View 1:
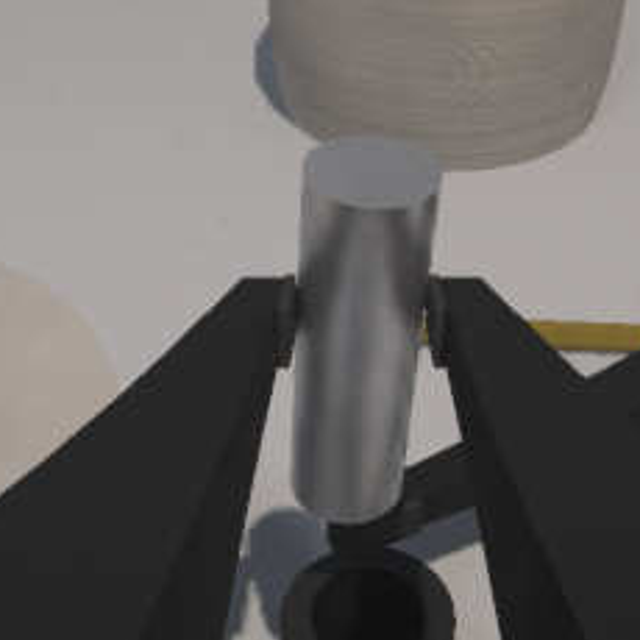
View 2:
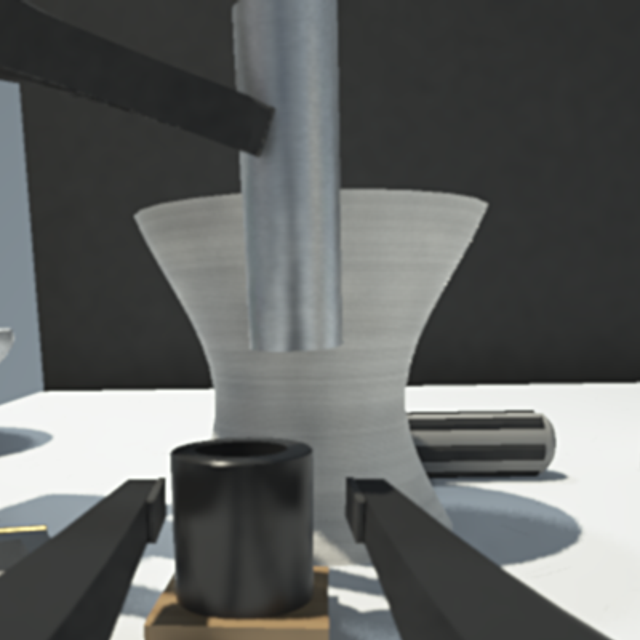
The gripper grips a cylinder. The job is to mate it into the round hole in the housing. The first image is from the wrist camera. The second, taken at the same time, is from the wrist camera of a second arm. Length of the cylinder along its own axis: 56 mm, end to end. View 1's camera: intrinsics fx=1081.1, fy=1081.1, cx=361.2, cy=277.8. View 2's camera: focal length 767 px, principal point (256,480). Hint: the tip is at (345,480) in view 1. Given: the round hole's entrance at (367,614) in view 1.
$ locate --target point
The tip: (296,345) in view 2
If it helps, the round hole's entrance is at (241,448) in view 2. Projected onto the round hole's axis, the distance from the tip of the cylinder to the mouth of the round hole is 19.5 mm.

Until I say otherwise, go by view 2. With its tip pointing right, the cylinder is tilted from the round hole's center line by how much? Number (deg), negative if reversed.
+2
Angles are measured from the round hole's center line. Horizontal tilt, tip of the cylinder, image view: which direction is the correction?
Left
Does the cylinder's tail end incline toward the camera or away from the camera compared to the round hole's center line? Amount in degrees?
3° toward
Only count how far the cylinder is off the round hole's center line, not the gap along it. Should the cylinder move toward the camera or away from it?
away
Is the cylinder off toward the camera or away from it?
toward
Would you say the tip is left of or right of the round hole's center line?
right
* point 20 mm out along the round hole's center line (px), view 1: (367,530)
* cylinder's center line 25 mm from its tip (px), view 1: (356,358)
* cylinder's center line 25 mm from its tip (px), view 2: (291,203)
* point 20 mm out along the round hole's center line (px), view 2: (238,344)
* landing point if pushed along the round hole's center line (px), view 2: (296,449)
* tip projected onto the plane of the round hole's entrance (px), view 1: (347,561)
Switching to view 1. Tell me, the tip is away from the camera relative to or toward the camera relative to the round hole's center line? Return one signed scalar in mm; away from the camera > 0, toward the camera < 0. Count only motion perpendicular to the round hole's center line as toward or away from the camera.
+10.4
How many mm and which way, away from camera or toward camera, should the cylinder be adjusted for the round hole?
10.4 mm toward the camera.
